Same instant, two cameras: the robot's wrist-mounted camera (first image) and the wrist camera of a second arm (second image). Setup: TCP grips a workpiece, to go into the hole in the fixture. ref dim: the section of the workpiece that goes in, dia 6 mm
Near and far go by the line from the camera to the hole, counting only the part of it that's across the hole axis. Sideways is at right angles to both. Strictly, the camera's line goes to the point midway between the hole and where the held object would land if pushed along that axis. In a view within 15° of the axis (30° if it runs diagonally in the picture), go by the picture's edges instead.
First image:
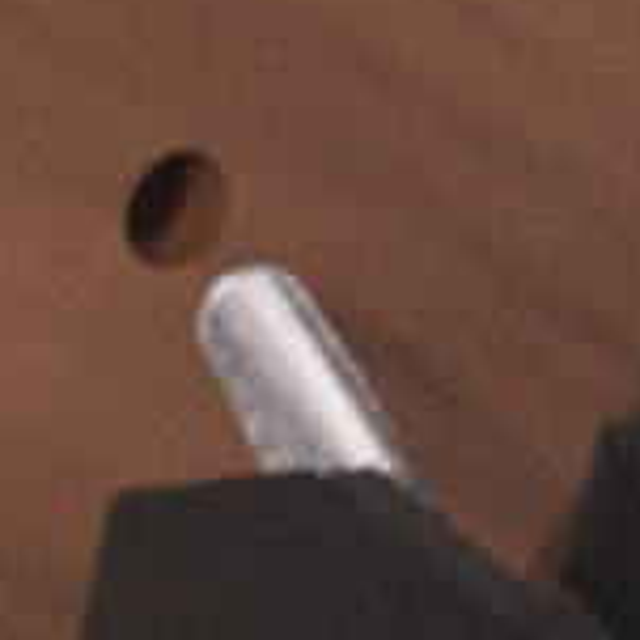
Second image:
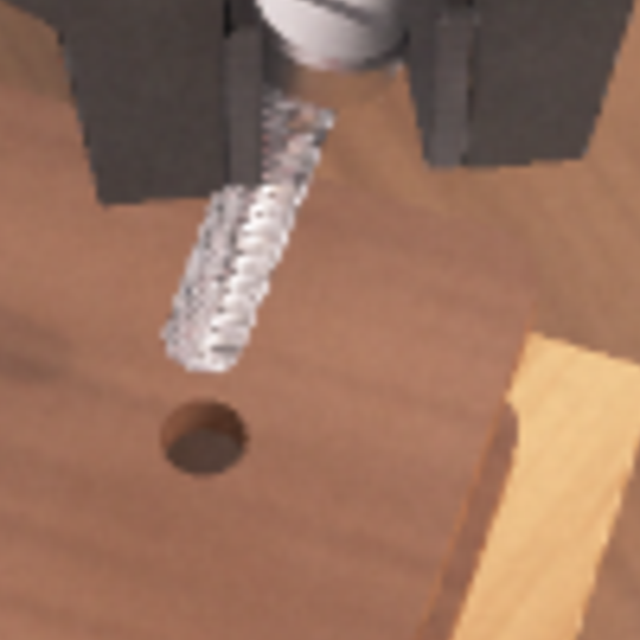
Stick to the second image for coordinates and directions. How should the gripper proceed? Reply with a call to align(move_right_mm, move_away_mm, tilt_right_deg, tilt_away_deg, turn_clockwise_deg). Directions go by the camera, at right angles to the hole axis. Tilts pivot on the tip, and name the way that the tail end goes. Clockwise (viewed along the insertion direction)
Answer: align(0.1, -2.7, -14, -7, 0)
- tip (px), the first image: (251, 316)
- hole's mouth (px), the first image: (177, 210)
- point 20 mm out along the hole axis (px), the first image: (384, 347)
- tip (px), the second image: (201, 344)
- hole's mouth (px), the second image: (203, 437)
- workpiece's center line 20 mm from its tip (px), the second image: (269, 168)
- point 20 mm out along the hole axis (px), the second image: (201, 292)
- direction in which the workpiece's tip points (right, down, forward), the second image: [-0.21, 0.68, 0.70]
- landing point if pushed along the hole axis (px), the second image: (201, 407)
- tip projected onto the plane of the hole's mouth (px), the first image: (168, 257)
